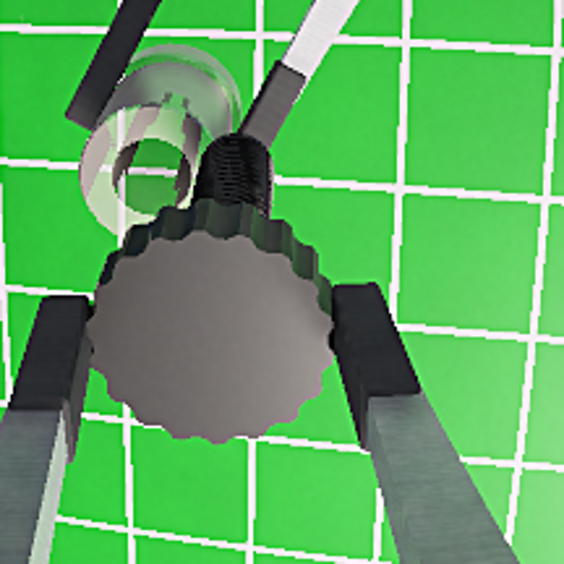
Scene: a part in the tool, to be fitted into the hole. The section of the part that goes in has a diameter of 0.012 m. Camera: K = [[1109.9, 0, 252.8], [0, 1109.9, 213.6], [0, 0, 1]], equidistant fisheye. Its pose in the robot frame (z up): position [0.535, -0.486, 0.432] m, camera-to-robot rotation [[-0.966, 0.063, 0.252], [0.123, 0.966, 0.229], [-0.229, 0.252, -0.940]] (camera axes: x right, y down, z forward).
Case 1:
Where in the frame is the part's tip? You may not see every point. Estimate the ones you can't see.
(237, 166)
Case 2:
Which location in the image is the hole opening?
(151, 177)
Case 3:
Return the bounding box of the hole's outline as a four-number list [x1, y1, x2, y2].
[111, 138, 191, 214]
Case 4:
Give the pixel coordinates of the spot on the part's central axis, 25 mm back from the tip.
(226, 237)
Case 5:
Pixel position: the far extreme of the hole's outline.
(144, 214)
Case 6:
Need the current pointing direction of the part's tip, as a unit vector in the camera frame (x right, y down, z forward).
[0.05, -0.42, 0.91]
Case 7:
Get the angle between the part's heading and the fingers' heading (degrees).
9
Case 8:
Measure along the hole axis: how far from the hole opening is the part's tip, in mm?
0.6 mm
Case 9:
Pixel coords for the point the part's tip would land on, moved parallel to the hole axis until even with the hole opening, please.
(237, 165)
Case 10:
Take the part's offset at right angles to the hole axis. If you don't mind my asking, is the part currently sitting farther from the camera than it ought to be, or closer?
closer
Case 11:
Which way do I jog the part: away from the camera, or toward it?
away
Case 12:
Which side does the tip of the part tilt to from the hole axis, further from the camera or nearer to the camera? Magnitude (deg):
5° nearer
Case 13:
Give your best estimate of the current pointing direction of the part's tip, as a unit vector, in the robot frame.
[0.15, -0.19, -0.97]
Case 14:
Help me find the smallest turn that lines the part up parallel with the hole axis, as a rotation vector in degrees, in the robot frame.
[5, -3, 1]
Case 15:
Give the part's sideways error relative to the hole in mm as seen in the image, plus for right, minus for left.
+12.9 mm
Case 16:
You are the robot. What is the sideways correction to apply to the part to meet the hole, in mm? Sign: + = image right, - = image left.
-12.9 mm
